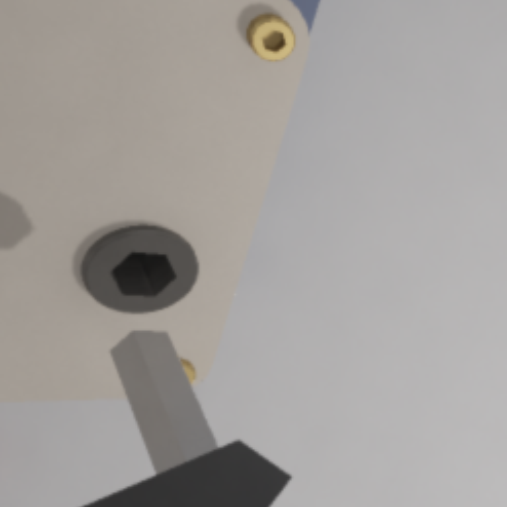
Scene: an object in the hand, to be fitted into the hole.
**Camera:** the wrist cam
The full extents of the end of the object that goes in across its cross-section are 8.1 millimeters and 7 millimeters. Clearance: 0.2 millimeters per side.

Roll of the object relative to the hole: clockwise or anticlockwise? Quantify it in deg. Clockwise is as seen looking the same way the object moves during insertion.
1° clockwise
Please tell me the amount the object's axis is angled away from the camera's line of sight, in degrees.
41
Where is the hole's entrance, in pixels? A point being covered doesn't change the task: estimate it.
[144, 274]
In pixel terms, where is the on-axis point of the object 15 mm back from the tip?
[174, 424]
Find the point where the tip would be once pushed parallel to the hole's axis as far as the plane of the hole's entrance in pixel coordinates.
[120, 293]
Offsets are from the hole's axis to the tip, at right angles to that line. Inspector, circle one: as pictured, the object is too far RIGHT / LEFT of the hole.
Left
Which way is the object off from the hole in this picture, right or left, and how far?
Left, 4 mm
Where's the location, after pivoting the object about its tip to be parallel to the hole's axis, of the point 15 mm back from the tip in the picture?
[173, 425]
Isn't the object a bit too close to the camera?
No
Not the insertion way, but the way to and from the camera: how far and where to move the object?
2 mm closer to the camera
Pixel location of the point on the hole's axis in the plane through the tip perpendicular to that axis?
[168, 329]
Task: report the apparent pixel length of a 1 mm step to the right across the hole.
7.9
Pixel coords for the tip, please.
[143, 349]
